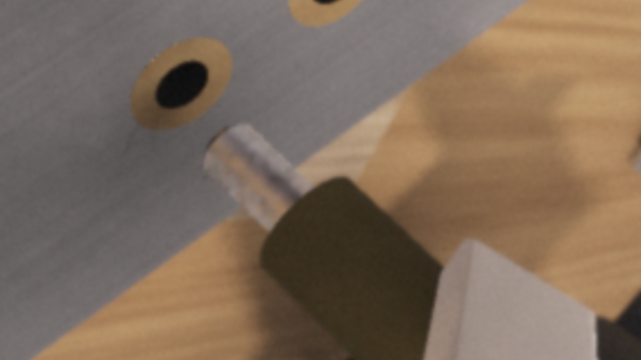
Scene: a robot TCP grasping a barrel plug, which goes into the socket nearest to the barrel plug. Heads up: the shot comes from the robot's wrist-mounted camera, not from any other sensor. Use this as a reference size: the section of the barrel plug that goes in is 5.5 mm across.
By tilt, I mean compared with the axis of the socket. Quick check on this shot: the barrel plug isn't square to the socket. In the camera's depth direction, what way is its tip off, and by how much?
Toward the camera, 8°
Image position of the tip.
[221, 142]
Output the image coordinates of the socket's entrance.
[182, 84]
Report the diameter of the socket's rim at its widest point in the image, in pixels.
61 px
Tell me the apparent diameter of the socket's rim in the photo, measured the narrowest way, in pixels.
39 px
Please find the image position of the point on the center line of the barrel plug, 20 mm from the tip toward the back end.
[379, 294]
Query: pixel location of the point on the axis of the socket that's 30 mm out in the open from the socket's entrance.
[374, 306]
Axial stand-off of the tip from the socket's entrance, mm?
10 mm
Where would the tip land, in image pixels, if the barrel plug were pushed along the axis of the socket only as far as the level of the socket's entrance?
[162, 73]
